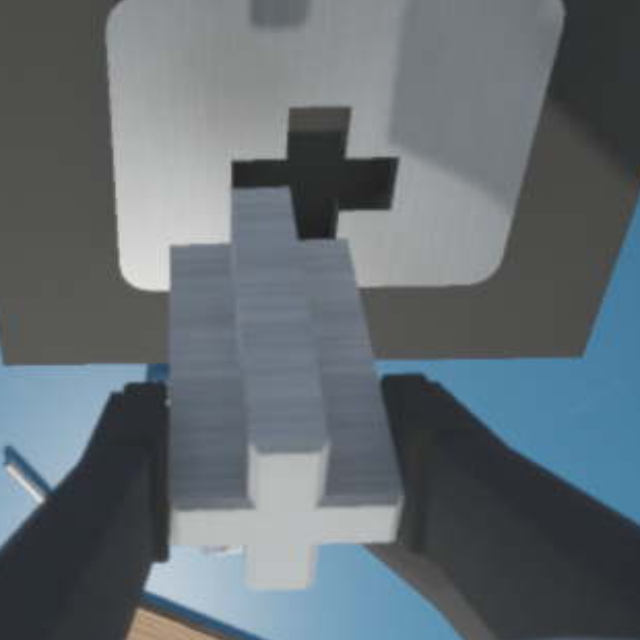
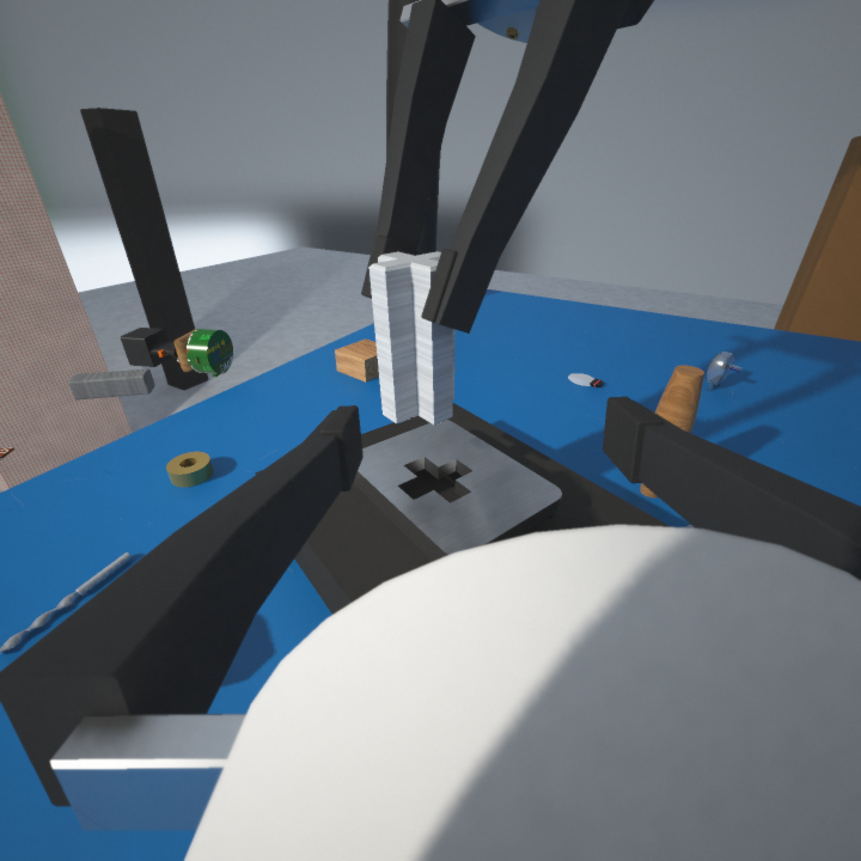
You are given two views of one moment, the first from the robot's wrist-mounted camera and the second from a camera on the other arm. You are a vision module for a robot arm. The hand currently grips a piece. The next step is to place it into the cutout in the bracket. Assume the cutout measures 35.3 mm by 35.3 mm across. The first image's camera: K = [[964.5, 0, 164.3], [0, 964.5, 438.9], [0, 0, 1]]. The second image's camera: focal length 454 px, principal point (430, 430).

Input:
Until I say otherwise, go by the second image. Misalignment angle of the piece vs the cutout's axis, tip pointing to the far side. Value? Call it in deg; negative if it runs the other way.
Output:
1.0
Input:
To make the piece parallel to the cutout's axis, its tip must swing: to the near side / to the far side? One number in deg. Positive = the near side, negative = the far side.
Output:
1.0
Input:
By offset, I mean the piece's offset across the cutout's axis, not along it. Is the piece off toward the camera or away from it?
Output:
away
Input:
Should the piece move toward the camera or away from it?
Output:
toward
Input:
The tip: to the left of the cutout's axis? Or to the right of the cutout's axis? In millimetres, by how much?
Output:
8 mm left
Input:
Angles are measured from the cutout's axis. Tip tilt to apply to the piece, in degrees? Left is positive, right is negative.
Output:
+1.8°
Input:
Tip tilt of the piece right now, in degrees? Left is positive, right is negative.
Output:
-1.8°
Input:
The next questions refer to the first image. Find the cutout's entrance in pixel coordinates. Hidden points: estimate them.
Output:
(313, 185)
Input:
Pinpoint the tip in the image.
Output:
(257, 261)
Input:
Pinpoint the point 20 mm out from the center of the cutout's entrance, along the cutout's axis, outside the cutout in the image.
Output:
(324, 236)
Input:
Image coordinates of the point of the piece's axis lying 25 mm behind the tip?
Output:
(265, 346)
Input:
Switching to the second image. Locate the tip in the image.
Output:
(419, 409)
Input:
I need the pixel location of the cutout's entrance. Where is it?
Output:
(436, 478)
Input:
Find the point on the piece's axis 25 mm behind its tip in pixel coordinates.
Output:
(417, 357)
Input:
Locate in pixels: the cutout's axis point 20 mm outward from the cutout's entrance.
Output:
(436, 442)
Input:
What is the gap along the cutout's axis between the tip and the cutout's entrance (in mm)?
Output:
30
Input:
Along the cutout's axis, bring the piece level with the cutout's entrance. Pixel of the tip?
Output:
(420, 463)
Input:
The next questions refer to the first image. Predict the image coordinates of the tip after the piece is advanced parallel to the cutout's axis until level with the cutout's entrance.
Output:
(247, 182)
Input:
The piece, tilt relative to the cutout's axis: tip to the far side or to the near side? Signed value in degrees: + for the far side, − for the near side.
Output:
-1.9
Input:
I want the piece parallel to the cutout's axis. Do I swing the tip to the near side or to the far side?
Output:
Far side
